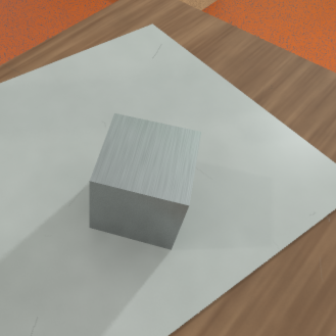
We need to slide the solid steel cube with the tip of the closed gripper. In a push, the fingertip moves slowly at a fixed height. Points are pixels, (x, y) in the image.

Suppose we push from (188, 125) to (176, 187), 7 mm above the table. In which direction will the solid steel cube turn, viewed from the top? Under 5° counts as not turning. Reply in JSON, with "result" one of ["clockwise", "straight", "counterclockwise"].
{"result": "clockwise"}
